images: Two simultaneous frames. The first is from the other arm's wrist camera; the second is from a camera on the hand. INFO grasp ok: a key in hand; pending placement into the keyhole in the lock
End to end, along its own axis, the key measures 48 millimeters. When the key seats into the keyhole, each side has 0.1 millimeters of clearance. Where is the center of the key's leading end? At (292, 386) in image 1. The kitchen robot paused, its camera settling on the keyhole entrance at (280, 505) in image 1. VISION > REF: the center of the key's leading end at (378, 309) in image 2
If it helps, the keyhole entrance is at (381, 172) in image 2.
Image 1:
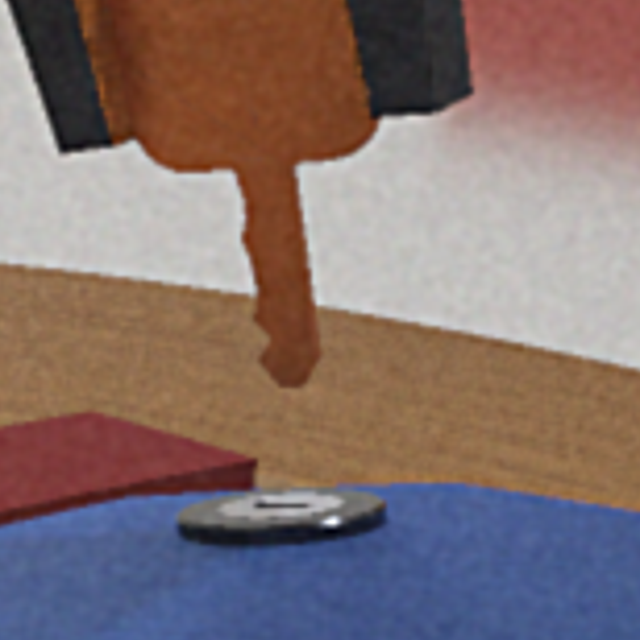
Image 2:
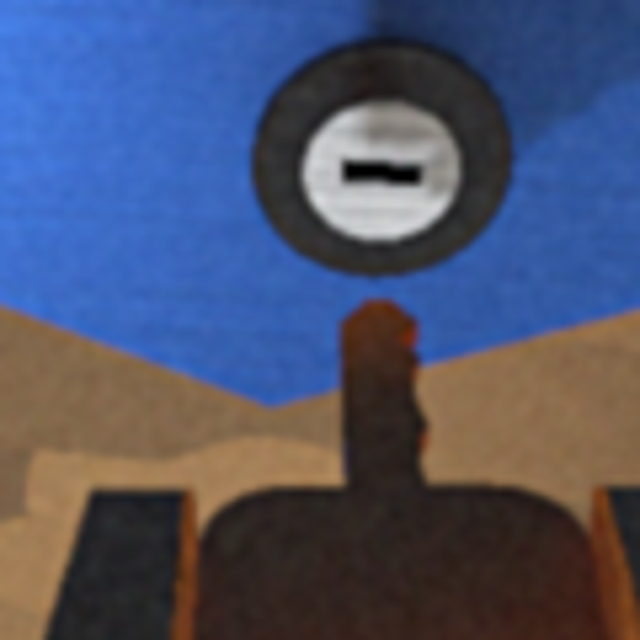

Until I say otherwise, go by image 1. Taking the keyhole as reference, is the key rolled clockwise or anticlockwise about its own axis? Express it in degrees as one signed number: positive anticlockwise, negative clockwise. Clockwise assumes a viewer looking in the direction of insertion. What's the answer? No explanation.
+4

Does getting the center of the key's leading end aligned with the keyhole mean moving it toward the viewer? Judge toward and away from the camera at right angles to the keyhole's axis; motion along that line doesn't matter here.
yes

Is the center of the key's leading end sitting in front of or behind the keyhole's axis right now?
behind

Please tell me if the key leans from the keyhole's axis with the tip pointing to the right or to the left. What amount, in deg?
right, 1 degree

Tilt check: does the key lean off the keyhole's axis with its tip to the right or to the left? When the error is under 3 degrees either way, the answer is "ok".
ok

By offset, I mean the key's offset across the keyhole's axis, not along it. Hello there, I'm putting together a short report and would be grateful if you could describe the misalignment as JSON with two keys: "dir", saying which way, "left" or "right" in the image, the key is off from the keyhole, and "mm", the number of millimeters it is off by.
{"dir": "right", "mm": 2.4}

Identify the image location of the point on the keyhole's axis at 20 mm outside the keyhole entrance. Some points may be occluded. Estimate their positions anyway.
(259, 306)

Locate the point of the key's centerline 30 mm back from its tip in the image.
(251, 91)

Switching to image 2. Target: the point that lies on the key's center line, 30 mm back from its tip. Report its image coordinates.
(394, 578)

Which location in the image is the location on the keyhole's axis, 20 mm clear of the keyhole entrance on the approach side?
(389, 327)

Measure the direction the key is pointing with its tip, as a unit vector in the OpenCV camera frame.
[0.01, -0.71, 0.70]

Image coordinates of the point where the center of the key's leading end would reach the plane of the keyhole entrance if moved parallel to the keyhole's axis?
(374, 225)

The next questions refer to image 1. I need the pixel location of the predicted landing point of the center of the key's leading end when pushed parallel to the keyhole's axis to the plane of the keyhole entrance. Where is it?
(303, 496)
